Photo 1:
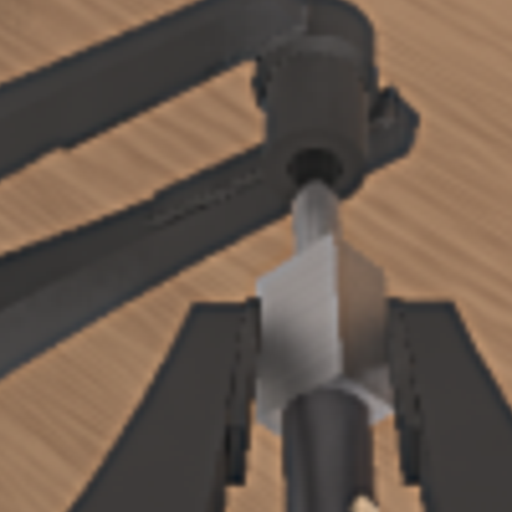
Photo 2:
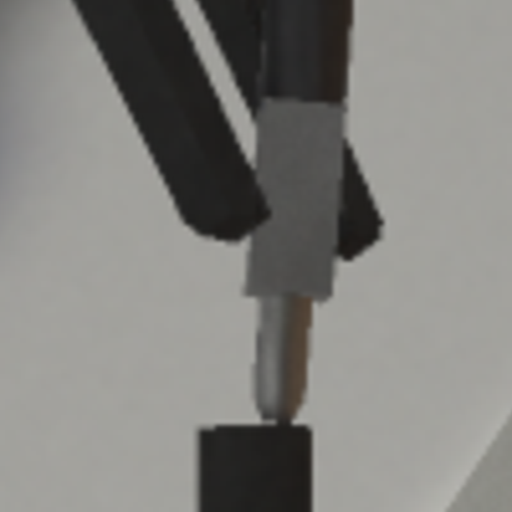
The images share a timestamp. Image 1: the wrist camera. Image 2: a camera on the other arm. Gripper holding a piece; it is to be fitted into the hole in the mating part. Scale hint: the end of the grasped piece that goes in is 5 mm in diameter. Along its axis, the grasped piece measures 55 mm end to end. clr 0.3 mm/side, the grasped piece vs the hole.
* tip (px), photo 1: (315, 190)
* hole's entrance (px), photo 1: (314, 169)
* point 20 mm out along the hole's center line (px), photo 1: (314, 302)
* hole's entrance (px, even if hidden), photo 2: (253, 427)
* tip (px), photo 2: (276, 423)
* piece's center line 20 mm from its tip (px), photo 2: (293, 212)
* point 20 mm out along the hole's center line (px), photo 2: (251, 218)
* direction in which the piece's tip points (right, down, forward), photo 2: [-0.08, 1.00, 0.04]
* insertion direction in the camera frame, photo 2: [0.01, 1.00, 0.01]
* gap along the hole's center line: 0.3 mm
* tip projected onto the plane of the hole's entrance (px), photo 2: (276, 426)
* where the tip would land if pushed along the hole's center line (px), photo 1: (315, 189)
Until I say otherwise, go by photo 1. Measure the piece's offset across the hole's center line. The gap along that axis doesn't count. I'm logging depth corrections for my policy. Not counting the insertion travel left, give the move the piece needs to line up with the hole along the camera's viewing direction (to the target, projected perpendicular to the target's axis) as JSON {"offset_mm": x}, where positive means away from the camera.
{"offset_mm": -2.7}
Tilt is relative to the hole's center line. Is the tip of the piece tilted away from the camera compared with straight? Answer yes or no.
no
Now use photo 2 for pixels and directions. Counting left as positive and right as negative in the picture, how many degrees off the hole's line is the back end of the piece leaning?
-5°
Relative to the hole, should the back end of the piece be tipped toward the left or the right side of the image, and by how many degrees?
Toward the left side, 5 degrees
